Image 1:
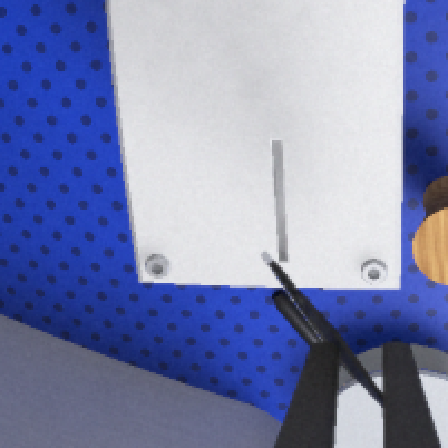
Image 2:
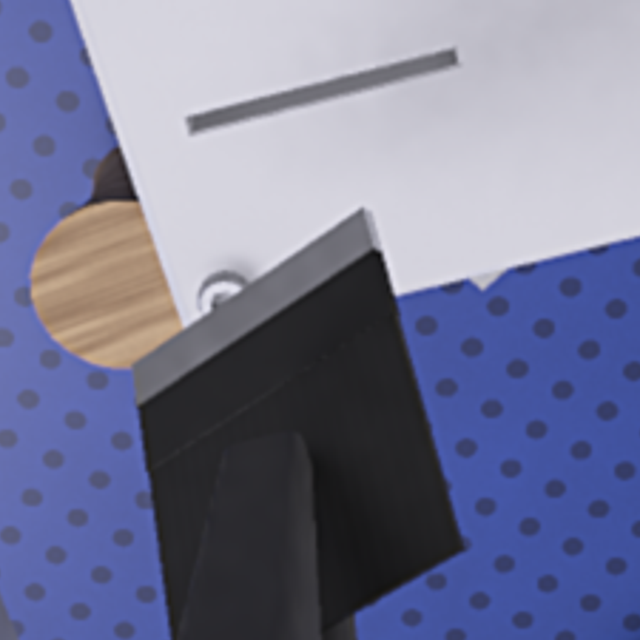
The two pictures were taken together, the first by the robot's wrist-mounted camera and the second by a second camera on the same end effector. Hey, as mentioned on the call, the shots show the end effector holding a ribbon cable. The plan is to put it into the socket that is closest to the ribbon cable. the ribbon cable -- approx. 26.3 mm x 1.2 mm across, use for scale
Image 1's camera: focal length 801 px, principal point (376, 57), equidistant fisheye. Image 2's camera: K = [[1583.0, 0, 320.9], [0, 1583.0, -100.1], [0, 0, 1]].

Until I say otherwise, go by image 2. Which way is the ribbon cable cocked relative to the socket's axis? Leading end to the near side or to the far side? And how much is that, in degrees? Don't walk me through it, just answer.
25° to the near side
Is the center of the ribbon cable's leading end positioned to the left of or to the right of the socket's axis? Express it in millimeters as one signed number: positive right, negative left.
-6
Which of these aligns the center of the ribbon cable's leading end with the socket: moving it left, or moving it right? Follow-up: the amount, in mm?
6 mm right
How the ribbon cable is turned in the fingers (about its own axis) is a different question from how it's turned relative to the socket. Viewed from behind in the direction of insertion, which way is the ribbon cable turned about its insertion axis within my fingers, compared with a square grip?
Anticlockwise
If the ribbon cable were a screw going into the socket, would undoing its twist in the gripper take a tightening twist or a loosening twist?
It would take a tightening twist of 28 degrees.
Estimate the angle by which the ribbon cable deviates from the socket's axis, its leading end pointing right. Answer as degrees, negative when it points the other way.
-13
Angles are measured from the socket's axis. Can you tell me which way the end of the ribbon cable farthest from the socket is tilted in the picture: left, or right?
Right
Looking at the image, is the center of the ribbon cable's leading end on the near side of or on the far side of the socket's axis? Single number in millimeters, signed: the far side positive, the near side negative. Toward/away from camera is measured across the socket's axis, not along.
8
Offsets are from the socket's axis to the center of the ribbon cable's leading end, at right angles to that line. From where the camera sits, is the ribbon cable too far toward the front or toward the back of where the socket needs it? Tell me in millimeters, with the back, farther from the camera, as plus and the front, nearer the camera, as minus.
+8 mm
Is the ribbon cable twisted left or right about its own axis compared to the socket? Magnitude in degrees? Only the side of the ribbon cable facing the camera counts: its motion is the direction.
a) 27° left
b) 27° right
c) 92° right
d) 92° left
a
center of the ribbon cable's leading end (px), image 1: (299, 304)
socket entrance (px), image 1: (279, 203)
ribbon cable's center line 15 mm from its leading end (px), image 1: (335, 344)
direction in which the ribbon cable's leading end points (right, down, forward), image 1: [-0.47, -0.18, 0.87]
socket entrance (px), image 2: (321, 91)
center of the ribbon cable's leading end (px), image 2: (248, 290)
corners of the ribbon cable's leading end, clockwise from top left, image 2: (131, 364), (362, 206), (371, 211), (141, 368)
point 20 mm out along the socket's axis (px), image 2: (322, 186)
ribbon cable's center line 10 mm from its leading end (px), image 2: (269, 396)
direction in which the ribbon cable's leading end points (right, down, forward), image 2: [-0.20, -0.66, 0.72]
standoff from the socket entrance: 24 mm
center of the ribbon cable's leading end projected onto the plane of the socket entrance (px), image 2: (258, 163)
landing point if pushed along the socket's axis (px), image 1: (309, 238)
